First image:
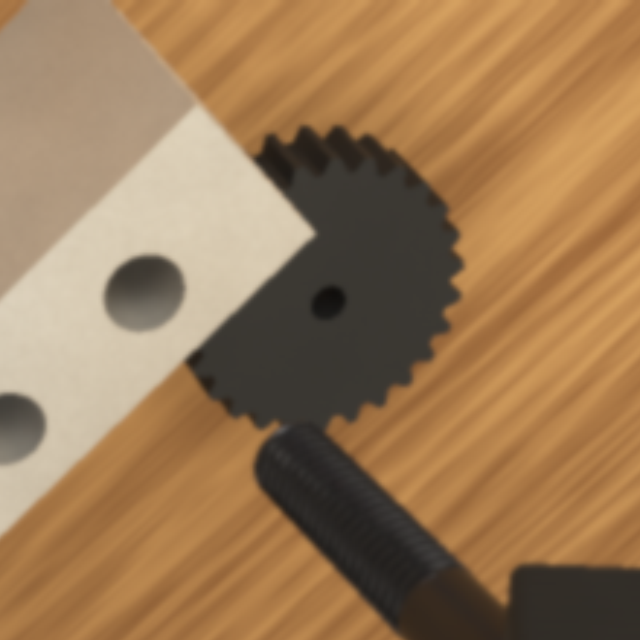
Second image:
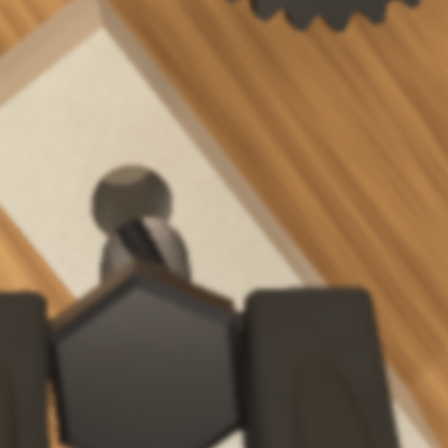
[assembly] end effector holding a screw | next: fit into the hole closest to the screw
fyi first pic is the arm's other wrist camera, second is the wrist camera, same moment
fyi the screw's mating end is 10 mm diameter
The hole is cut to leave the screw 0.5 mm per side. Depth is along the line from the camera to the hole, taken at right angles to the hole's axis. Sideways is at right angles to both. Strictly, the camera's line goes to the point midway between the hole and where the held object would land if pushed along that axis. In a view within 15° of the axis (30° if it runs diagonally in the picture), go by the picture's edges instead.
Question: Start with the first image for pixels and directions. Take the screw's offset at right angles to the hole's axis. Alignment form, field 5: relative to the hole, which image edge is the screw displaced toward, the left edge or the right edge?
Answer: Right edge
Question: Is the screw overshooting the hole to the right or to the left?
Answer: right
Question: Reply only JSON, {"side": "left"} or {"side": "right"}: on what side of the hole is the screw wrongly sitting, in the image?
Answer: {"side": "right"}
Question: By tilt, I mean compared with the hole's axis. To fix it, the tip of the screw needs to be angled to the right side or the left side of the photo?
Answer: It needs to be angled to the right side.
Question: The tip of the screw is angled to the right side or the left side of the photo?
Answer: It is angled to the left side.
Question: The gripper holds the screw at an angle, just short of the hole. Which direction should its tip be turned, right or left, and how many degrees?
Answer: Right, 6 degrees
